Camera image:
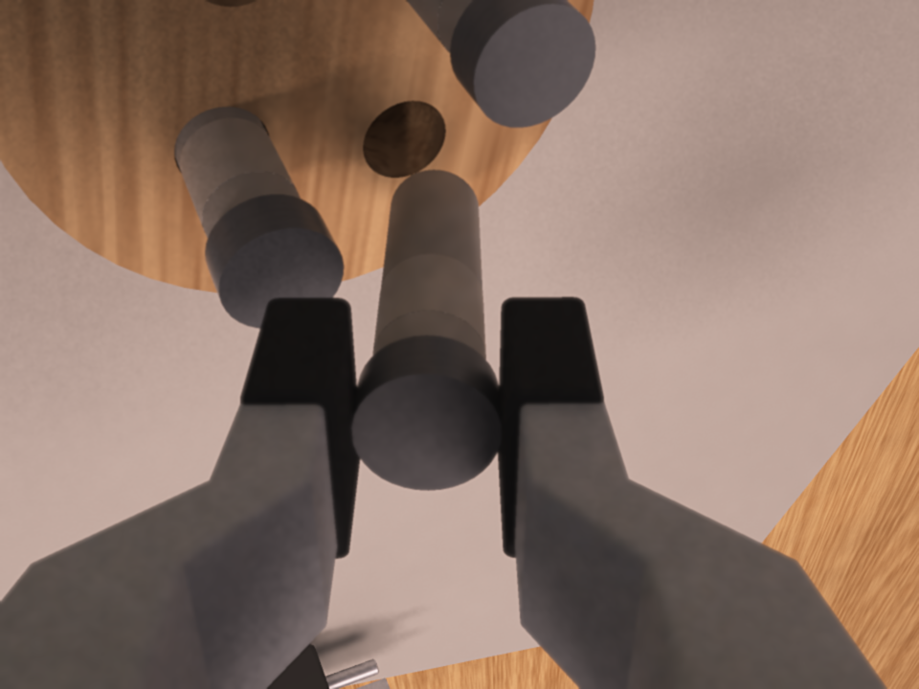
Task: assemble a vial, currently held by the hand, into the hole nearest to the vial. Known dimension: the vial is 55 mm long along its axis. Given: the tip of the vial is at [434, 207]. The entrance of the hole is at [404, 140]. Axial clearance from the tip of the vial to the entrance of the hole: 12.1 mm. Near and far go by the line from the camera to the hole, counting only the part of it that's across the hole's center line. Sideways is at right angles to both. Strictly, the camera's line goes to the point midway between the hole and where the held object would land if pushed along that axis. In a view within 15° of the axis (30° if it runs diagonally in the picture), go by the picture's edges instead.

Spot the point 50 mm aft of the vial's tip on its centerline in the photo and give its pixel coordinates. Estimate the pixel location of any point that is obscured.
[427, 407]

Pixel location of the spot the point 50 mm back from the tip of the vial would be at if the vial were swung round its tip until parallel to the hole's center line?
[591, 444]

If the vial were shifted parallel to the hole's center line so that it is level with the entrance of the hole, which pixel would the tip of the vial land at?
[406, 164]

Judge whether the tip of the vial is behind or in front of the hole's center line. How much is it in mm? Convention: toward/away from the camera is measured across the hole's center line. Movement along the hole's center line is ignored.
behind, 4.2 mm

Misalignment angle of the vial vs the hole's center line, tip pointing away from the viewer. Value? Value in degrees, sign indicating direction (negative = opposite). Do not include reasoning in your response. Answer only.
21.4

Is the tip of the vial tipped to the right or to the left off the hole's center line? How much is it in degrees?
right, 14.8°

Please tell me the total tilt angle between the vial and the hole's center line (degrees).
25.8°
